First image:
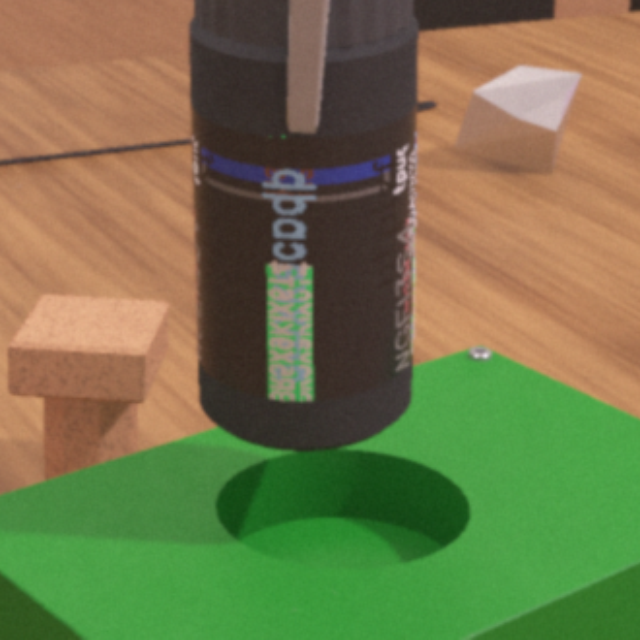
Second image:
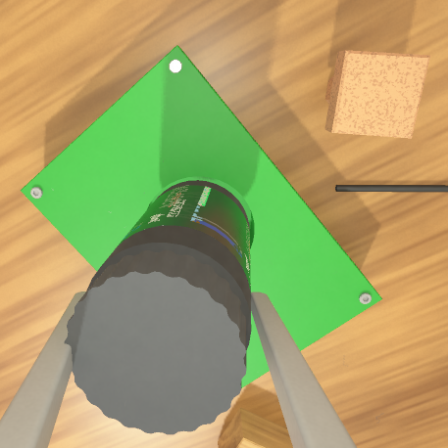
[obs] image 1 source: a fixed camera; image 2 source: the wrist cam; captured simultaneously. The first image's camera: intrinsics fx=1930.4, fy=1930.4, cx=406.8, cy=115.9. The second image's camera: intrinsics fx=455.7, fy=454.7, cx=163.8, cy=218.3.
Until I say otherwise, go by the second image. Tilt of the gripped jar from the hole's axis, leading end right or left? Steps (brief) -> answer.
Leading end at (197, 229)
50 mm back along its center line: (178, 283)
If it were straight, that would be at (193, 288)
The difference has a component of 15.5 px left
At about 3.65 px/mm, that's 15.5 / 3.65 = 4.2 mm
Its back end leans asin(4.2 / 50) = 5° that way, so its leading end points right
Answer: right
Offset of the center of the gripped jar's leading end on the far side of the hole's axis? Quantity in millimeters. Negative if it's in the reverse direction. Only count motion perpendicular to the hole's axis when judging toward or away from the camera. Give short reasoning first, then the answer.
The second image: leading end at (197, 229), hole at (198, 230)
The first image: leading end at (305, 402), hole at (343, 505)
Let g be the gap along the axis, d the offset away from the second image's camera, and s the offset to the right in the second image
s ≈ -0.3 mm
In the second image it looks -0.4 mm out along the axis: 0.33 g + 0.94 d = -0.4
In the first image it looks 18.2 mm out along the axis: 0.89 g - 0.02 d + 0.46 s = 18.2
Solving: g = 20.4 mm, d = -7.6 mm
Answer: -7.6
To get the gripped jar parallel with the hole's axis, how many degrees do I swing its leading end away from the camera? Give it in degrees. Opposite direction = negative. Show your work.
If it were straight, the gripped jar would be seen about 19° from end-on
It's seen about 18° from end-on
Its back end leans 19 - 18 = 1° toward the camera, so its leading end points away from the camera
Answer: -1
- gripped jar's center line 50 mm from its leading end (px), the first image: (304, 148)
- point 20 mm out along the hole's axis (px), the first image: (347, 406)
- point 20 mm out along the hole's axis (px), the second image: (197, 247)
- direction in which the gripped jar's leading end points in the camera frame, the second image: [0.17, -0.27, 0.95]
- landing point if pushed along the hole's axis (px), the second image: (198, 213)
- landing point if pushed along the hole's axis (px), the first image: (302, 504)
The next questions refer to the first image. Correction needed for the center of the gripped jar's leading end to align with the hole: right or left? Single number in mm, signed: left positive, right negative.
-7.6
